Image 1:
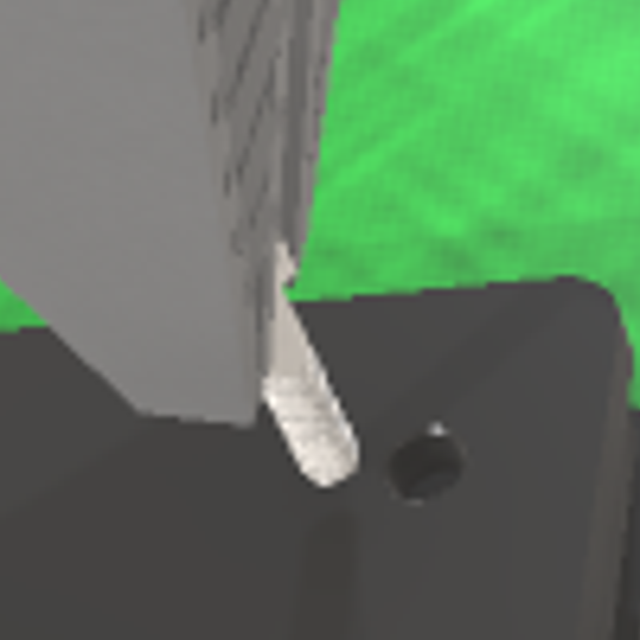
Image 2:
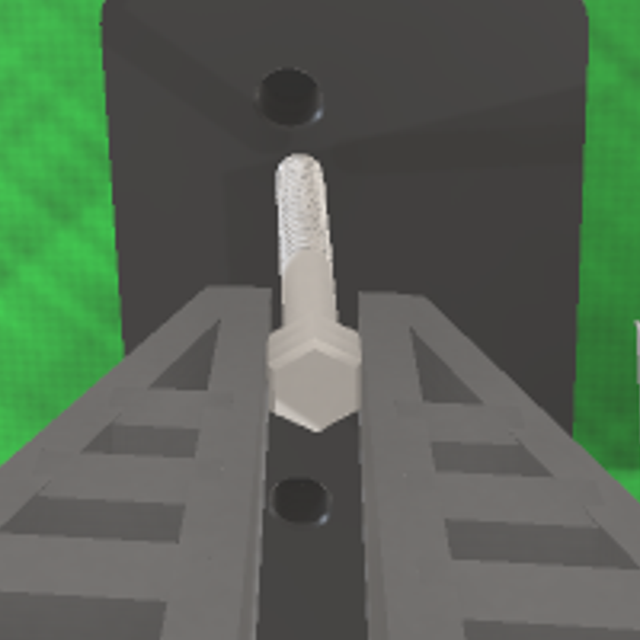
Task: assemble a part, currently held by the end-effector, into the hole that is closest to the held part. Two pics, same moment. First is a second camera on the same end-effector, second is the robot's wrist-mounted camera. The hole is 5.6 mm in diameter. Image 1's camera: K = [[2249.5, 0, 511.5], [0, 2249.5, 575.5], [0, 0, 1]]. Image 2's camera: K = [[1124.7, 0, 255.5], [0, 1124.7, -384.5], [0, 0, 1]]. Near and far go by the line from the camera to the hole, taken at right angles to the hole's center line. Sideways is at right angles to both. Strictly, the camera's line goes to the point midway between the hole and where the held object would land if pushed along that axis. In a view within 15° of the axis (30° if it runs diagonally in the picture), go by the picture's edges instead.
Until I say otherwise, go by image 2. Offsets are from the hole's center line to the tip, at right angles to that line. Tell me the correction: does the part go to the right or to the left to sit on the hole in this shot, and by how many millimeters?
To the left, 1.1 millimeters

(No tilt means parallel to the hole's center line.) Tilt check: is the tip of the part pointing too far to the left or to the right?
left

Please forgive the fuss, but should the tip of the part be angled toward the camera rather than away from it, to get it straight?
Yes

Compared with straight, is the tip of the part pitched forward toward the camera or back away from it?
The tip is pitched back away from the camera.

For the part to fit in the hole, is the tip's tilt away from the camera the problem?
Yes

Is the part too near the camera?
No

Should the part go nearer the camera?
Yes
